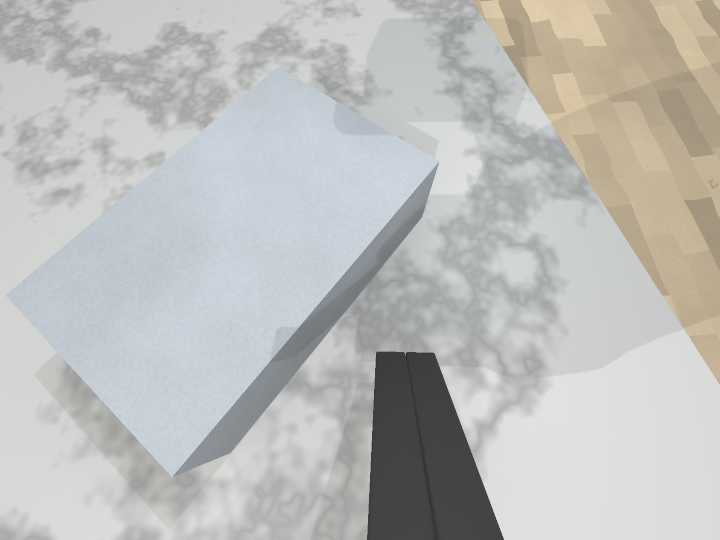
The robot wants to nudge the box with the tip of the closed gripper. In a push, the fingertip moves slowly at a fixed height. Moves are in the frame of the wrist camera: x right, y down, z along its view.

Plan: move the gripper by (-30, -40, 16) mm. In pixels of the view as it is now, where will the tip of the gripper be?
(301, 227)

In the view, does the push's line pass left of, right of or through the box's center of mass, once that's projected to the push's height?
Right of it

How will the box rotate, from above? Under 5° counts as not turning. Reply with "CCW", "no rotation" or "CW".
CCW
